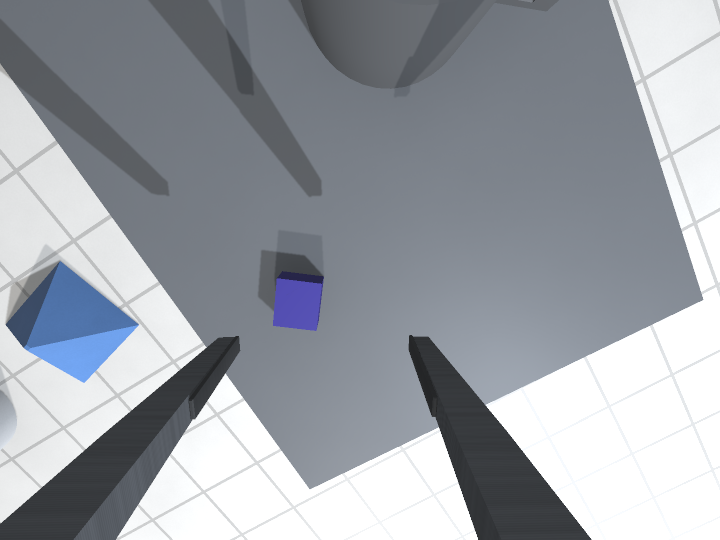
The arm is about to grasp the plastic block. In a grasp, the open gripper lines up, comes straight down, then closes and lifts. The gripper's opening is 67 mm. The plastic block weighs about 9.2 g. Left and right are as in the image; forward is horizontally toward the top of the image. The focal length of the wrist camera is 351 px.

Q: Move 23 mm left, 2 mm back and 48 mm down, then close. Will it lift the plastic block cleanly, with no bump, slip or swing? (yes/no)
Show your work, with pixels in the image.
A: Open fingertips: (224, 307) and (351, 307)
Their height above the table: 20 mm
Way in: clear.
Between the pads: nothing. They close 4 mm short of it.
Answer: no
